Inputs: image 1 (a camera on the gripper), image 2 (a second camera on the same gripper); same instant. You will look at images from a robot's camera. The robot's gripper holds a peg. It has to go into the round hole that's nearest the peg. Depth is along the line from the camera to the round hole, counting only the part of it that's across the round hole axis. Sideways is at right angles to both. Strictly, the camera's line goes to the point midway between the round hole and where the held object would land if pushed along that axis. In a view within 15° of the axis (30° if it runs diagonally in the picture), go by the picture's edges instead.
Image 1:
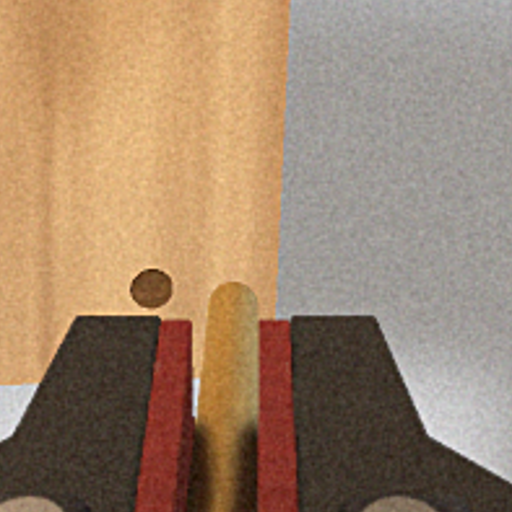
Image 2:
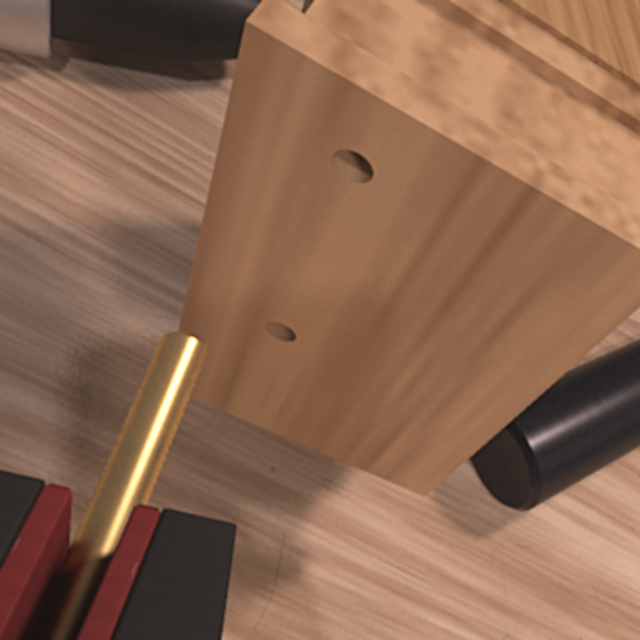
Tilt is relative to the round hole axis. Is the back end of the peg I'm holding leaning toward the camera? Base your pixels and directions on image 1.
Yes.
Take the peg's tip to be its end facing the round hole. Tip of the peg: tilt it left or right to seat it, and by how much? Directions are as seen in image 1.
Left by 7°
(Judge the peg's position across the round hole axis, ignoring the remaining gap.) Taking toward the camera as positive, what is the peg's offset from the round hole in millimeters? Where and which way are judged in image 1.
9 mm
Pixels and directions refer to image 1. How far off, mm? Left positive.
-8 mm
